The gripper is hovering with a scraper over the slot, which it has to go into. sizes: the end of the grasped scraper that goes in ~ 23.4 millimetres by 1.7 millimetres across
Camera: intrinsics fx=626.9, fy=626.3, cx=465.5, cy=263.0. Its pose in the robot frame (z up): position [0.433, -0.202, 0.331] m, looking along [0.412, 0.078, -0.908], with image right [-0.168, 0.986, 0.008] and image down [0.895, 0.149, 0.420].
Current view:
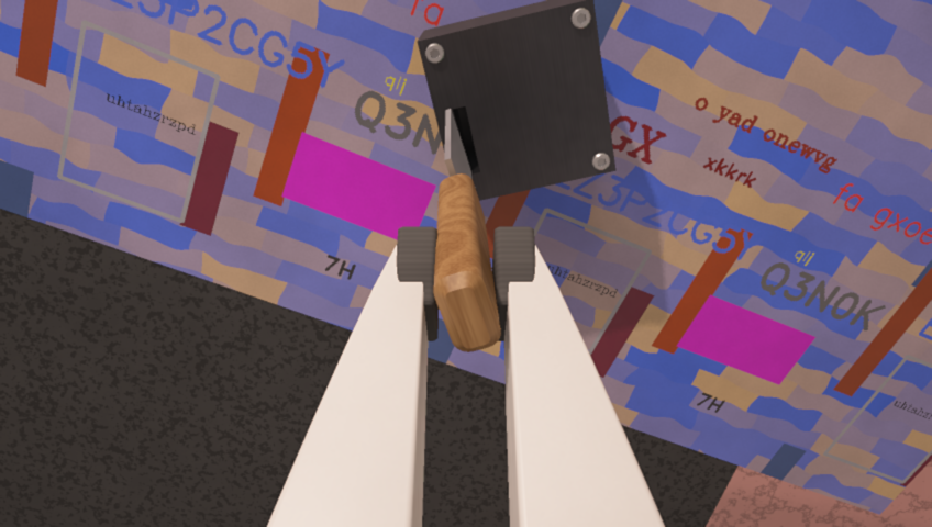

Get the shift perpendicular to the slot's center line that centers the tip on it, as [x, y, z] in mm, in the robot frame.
[6.0, 4.2, 0.0]

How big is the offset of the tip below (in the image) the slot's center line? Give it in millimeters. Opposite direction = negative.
-6.7

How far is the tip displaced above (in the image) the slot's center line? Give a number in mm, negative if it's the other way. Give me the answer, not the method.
6.7

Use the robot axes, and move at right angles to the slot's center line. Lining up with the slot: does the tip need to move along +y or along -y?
+y

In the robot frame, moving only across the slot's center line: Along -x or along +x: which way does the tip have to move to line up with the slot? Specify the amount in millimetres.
6.0 mm +x

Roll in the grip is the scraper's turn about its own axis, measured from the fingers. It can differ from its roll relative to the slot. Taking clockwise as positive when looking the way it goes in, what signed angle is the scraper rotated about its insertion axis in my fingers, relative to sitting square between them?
-18°

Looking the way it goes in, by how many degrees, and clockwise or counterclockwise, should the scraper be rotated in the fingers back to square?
It should be rotated 18° clockwise back to square.

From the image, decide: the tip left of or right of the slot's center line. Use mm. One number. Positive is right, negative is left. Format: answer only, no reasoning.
-3.1

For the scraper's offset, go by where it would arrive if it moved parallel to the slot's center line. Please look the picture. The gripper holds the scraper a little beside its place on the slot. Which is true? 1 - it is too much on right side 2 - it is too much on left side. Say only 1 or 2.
2

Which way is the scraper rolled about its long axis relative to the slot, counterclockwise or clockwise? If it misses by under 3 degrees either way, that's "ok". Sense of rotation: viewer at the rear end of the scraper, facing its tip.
Counterclockwise

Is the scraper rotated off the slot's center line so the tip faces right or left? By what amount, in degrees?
1 degree left

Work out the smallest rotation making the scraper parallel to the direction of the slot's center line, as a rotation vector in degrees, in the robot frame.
[1, 0, 0]
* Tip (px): (458, 136)
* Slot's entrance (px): (466, 141)
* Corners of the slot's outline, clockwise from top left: (452, 109), (465, 106), (480, 172), (467, 175)
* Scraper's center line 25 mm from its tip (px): (459, 154)
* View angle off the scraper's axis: 13 degrees
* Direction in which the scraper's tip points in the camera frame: [-0.02, -0.42, 0.91]

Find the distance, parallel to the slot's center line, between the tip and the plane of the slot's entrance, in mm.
Can't tell exactly when looking along the axis: probably 4 to 30 mm. A look from the side would settle it.
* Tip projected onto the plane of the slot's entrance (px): (458, 124)
